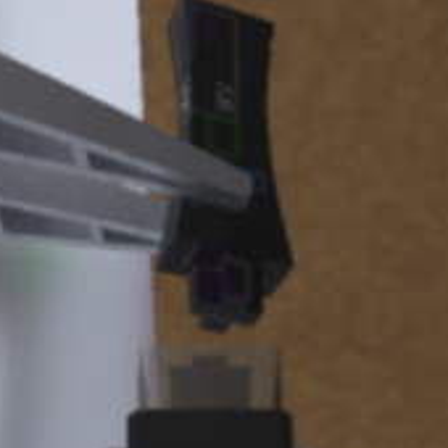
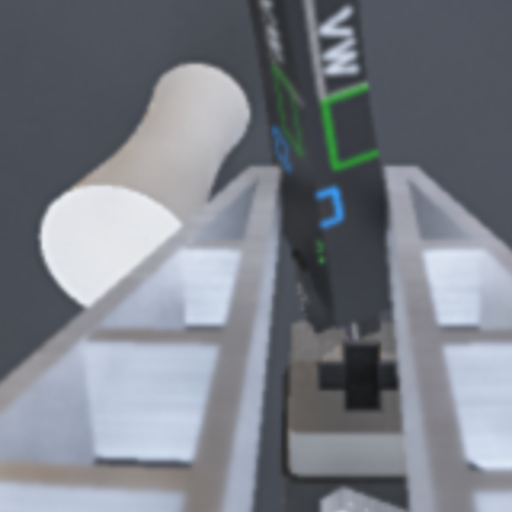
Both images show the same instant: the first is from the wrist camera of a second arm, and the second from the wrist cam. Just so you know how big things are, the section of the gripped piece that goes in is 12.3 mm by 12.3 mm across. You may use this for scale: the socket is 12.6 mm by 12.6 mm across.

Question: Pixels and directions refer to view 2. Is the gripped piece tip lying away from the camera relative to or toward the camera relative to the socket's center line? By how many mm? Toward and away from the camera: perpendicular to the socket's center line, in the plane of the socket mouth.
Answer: away, 3 mm
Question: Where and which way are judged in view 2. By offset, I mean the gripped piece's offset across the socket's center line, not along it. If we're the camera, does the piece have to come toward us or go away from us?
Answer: toward us
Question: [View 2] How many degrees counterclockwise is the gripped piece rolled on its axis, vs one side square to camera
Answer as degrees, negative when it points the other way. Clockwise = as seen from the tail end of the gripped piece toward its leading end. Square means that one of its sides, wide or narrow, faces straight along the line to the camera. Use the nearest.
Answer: 16
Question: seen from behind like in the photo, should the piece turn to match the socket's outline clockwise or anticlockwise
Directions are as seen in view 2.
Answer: clockwise
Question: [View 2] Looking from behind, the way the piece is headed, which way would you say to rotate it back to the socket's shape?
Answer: Clockwise.
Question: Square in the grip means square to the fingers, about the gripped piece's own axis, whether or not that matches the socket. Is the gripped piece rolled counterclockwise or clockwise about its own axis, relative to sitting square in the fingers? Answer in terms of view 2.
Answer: counterclockwise
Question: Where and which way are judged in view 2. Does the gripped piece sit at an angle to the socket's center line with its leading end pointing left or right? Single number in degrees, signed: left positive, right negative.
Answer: -7
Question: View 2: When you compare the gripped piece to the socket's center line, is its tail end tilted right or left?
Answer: left
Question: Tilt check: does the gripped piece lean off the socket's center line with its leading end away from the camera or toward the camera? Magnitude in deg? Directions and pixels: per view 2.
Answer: 0°
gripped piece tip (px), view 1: x=225, y=314
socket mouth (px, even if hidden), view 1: x=210, y=373
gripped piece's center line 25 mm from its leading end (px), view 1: x=223, y=203
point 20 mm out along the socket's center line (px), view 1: x=210, y=267
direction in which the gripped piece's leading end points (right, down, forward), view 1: [0.00, 0.87, -0.49]
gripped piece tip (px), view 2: x=349, y=309
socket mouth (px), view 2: x=362, y=375
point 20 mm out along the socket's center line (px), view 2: x=364, y=282
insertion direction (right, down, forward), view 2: [0.01, 0.81, 0.59]
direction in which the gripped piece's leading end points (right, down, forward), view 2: [0.12, 0.80, 0.58]
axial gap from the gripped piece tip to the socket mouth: 12 mm
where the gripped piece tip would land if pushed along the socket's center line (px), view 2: x=348, y=362
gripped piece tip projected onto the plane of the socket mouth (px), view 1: x=226, y=378
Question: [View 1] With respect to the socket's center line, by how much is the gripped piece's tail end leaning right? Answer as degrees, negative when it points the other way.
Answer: 0
